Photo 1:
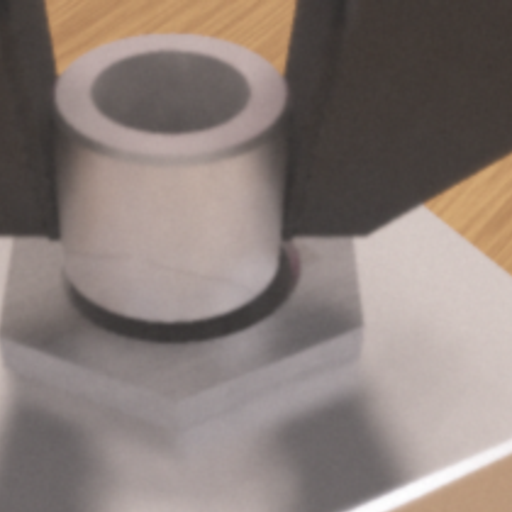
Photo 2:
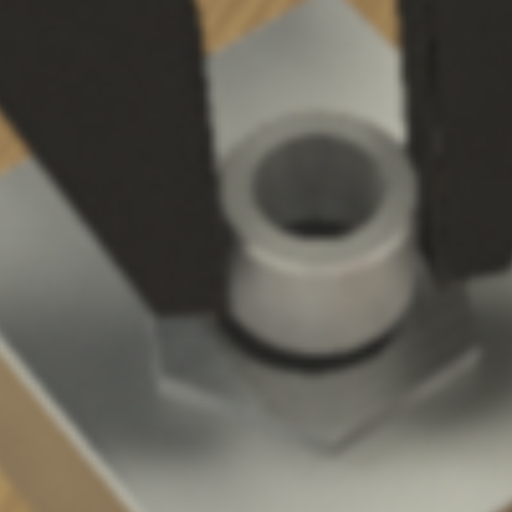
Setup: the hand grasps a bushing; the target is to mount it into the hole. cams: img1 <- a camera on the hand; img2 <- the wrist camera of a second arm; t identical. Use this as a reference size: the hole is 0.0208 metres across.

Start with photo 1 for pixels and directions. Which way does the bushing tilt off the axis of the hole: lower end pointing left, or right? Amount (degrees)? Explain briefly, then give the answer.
Lower end at x=170, y=252
10 mm back along its center line: x=170, y=144
If it were straight, that would be at x=165, y=143
The difference has a component of 5.3 px right
At about 11.94 px/mm, that's 5.3 / 11.94 = 0.4 mm
Its tail end leans asin(0.4 / 10) = 2° that way, so its lower end points left
=> 2 degrees left
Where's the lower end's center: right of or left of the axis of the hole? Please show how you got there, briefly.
Lower end at x=170, y=252, hole at x=180, y=267
Gap along the axis ≈ 1.7 mm
Pushed straight in, it lands at x=171, y=268
Its miss has a component of 9.2 px left
Scale that way ≈ 10.79 px/mm
Offset = 9.2 / 10.79 = 0.9 mm
=> left
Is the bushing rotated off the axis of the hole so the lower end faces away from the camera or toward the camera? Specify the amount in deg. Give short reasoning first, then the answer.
Lower end at x=170, y=252
10 mm back along its center line: x=170, y=144
If it were straight, that would be at x=165, y=143
The difference has a component of 0.9 px toward the camera
At about 6.43 px/mm, that's 0.9 / 6.43 = 0.1 mm
Its tail end leans asin(0.1 / 10) = 1° that way, so its lower end points away from the camera
=> 1 degree away
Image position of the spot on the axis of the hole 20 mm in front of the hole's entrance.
x=170, y=34
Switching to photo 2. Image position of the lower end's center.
x=317, y=270
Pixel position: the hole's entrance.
x=308, y=282
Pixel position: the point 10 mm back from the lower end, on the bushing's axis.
x=318, y=212
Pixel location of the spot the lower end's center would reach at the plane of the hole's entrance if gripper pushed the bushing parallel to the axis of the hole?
x=316, y=279
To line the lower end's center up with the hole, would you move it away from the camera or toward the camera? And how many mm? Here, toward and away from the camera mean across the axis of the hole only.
0.4 mm toward
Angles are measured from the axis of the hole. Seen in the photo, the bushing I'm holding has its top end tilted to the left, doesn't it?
Yes
